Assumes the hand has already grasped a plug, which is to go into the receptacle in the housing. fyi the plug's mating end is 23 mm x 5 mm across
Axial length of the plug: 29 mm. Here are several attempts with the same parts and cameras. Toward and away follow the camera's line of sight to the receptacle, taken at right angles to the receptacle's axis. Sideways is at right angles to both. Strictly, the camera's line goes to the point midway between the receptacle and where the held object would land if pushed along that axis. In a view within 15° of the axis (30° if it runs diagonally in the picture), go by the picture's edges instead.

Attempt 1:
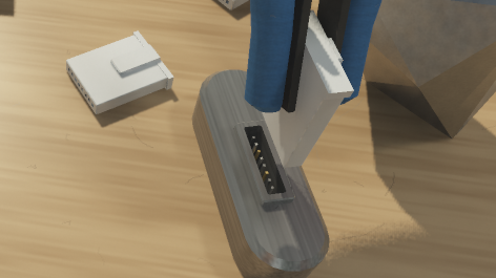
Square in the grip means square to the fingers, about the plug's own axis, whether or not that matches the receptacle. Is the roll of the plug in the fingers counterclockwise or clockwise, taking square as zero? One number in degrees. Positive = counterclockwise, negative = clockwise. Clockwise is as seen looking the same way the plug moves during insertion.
0

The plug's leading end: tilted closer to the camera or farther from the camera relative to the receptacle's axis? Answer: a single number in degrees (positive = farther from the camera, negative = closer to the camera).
0

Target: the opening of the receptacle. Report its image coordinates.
(264, 158)

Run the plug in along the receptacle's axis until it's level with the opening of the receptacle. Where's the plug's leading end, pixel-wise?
(264, 158)

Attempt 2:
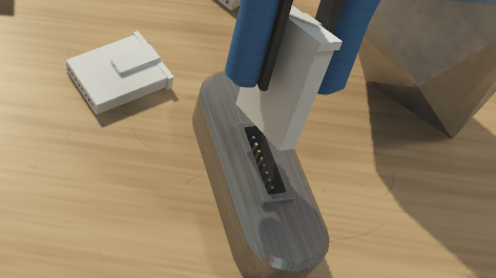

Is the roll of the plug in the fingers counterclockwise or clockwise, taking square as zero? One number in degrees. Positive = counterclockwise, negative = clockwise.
21

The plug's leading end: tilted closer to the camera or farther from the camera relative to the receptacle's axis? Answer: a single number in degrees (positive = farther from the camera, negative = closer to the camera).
-18

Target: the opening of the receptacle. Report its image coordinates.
(264, 158)

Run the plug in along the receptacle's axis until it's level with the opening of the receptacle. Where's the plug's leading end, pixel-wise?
(251, 152)

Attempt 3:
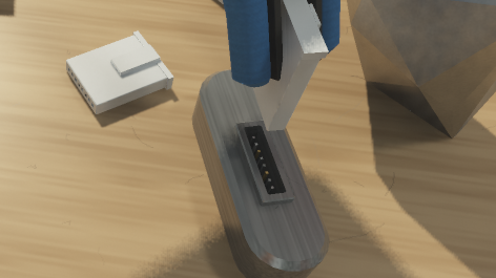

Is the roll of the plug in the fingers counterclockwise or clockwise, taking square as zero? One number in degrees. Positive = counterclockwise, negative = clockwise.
-25

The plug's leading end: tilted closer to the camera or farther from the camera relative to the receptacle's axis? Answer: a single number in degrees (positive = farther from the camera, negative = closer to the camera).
0

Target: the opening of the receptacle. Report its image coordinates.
(264, 158)

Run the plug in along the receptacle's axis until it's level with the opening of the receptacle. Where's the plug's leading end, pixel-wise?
(253, 123)

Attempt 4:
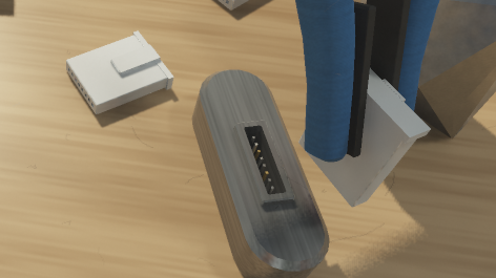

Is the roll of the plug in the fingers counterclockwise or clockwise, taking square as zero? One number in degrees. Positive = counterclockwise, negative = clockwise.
0

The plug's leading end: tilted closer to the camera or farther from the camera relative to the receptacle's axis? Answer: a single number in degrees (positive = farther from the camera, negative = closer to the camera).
-1

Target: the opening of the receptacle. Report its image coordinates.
(264, 158)

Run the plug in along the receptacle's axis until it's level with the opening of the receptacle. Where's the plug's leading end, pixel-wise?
(319, 187)

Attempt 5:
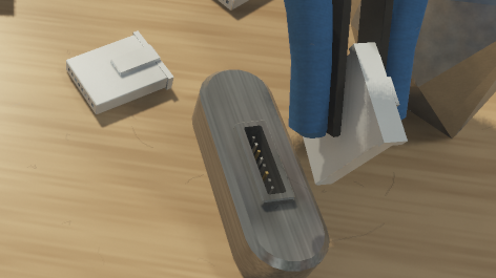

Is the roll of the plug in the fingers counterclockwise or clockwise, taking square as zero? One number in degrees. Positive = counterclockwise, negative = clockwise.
-1

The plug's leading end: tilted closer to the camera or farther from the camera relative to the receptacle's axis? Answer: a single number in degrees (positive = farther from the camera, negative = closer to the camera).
7

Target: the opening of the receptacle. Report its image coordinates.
(264, 158)

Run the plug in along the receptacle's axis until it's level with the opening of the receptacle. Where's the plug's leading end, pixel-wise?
(302, 161)

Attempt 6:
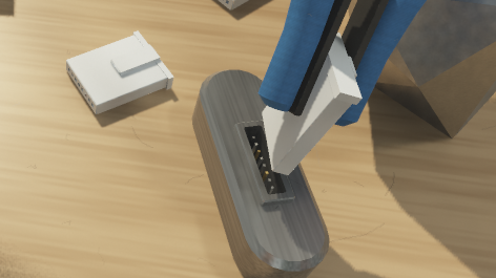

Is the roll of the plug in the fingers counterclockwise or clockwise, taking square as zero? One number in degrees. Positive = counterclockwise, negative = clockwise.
-2

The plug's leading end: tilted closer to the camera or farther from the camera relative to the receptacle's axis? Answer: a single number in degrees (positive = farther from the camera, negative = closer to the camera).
-13

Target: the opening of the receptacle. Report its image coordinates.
(264, 158)

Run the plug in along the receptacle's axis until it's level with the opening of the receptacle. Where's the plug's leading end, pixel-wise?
(268, 153)

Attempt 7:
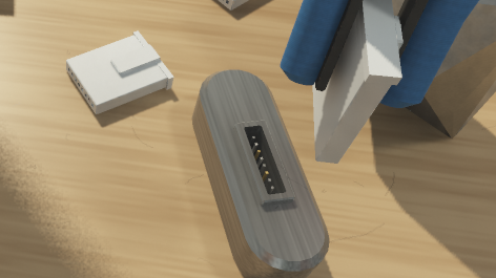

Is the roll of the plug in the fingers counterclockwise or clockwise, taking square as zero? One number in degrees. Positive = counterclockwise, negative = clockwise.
12

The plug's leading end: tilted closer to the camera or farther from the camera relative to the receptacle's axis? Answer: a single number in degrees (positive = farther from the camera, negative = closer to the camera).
2

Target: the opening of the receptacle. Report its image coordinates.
(264, 158)

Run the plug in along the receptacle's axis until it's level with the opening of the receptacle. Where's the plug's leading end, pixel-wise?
(285, 185)

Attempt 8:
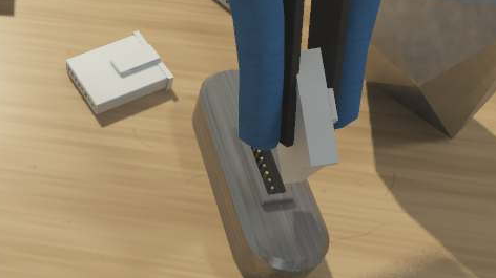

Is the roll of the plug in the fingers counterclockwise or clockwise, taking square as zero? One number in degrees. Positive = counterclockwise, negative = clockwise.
-12

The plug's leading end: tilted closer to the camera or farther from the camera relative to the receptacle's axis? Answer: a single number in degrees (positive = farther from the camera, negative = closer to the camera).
25

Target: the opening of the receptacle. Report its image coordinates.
(264, 158)

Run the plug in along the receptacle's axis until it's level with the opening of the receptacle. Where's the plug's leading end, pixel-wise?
(269, 170)
